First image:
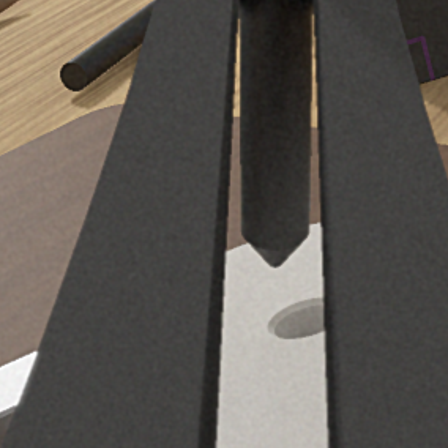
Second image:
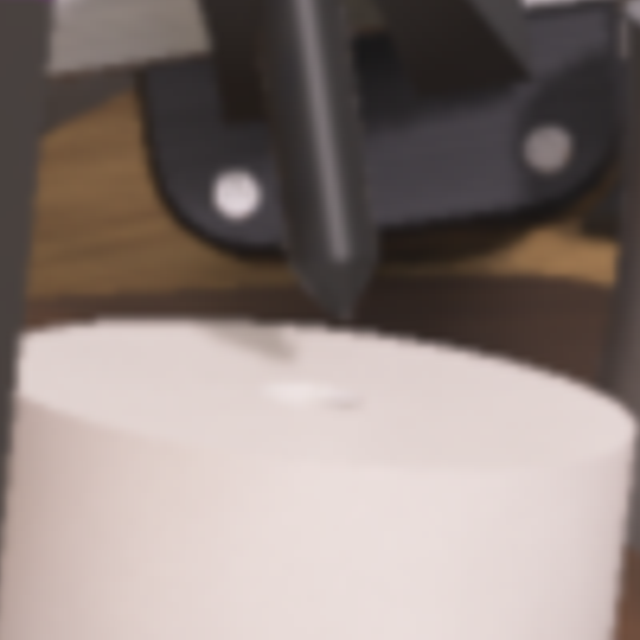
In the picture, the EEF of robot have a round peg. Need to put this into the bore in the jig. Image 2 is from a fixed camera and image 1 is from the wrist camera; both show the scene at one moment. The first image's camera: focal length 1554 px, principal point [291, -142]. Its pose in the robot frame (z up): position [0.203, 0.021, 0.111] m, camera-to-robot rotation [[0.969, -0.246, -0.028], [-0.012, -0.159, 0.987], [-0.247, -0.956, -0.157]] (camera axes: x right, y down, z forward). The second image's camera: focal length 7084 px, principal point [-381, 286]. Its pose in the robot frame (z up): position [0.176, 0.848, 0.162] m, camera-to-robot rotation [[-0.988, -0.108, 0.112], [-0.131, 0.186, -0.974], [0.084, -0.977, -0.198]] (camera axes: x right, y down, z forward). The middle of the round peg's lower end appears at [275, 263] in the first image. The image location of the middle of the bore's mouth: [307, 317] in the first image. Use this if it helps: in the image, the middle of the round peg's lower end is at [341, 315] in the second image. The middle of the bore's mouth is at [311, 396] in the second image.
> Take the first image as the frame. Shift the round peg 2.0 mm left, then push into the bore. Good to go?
Not yet. That move goes the wrong way. Tilt the round peg's back end 12.7 deg left and 15.2 deg away from the camera, pivoting on its lower end. Move the round peg 2.0 mm right. Then guide it straight in.
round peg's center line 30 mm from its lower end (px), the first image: [276, 47]
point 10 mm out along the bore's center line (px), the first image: [286, 243]
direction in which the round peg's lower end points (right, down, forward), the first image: [-0.01, 0.92, 0.38]
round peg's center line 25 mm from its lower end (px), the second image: [304, 49]
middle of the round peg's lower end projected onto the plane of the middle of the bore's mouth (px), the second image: [332, 398]
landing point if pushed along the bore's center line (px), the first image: [291, 322]
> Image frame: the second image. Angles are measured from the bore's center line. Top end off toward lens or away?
away
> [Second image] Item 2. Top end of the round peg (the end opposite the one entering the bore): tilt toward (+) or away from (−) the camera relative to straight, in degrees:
-14.0°
